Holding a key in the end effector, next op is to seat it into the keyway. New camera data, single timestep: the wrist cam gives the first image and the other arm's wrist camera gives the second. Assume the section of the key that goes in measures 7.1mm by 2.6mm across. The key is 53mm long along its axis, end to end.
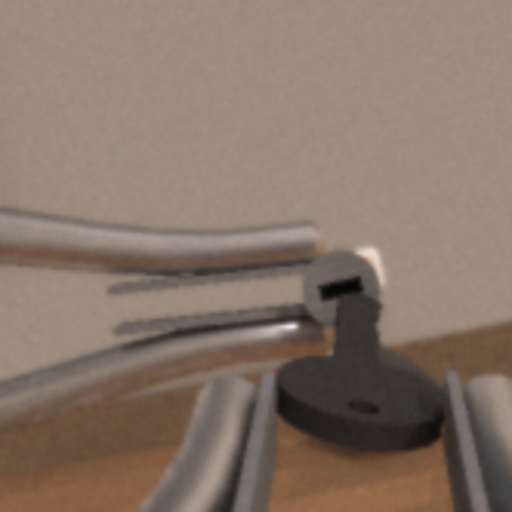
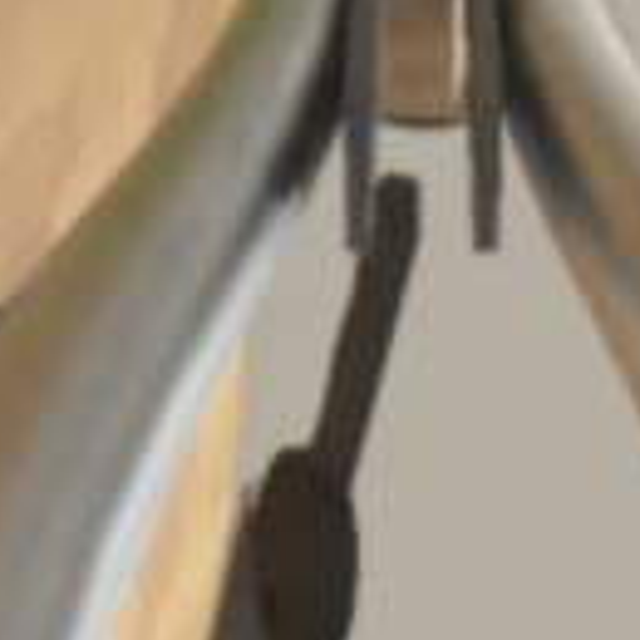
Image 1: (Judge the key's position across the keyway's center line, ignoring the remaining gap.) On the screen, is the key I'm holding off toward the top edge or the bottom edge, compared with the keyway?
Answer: bottom
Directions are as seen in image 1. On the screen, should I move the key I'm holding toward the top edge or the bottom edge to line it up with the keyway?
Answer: top
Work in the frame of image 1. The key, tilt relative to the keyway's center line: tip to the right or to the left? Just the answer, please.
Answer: left
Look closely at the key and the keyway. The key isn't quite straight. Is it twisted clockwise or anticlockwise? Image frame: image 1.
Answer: clockwise
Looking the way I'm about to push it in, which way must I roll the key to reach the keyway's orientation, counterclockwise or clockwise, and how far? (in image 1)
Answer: Counterclockwise, 24°.
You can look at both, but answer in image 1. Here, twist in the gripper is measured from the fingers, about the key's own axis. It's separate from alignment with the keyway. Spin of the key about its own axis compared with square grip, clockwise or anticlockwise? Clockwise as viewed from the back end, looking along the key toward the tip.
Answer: clockwise
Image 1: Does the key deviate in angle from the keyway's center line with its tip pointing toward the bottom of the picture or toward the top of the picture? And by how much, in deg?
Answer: up, 12°
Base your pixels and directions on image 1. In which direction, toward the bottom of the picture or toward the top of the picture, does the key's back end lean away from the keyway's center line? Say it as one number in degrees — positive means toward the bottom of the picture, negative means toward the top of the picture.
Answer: 12
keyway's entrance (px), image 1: [341, 288]
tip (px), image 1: [359, 301]
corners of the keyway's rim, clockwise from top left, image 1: [317, 285], [360, 275], [364, 292], [321, 302]
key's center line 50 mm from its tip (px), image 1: [360, 425]
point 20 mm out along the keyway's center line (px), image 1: [335, 298]
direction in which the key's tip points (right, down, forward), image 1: [0.04, -0.28, 0.96]
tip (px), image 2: [403, 179]
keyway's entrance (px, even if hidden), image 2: [425, 94]
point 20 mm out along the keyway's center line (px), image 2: [422, 307]
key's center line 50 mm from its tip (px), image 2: [286, 618]
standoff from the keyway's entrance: 9.4 mm
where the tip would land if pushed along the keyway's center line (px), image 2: [404, 77]
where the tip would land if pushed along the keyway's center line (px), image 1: [361, 297]
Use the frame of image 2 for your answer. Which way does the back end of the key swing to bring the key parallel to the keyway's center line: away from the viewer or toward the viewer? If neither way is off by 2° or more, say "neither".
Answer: neither
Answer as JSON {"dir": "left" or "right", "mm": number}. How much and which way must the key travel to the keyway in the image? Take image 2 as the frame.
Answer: {"dir": "right", "mm": 1.7}
